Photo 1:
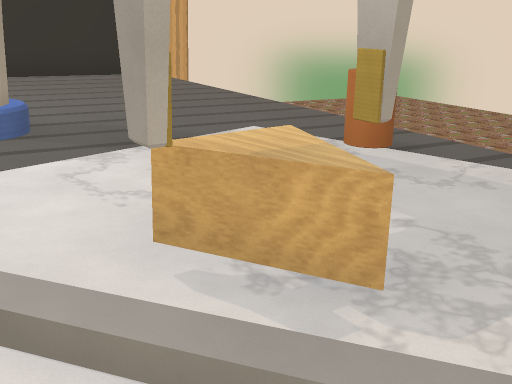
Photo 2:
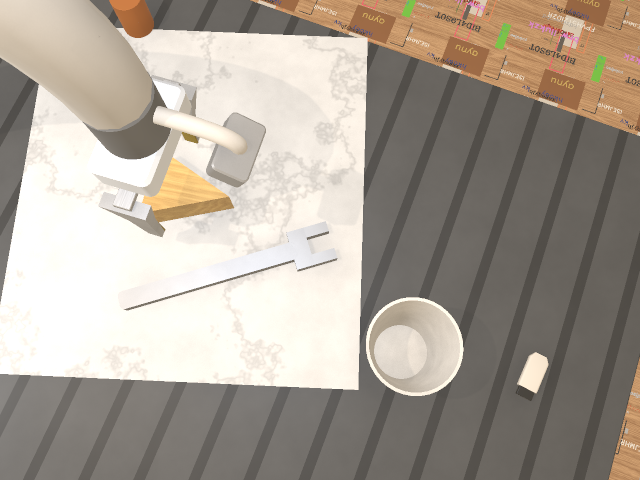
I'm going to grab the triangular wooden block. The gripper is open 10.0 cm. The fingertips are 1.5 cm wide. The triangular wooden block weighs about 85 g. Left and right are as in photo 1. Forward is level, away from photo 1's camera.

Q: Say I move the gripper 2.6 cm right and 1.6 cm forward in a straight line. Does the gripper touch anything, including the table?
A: No
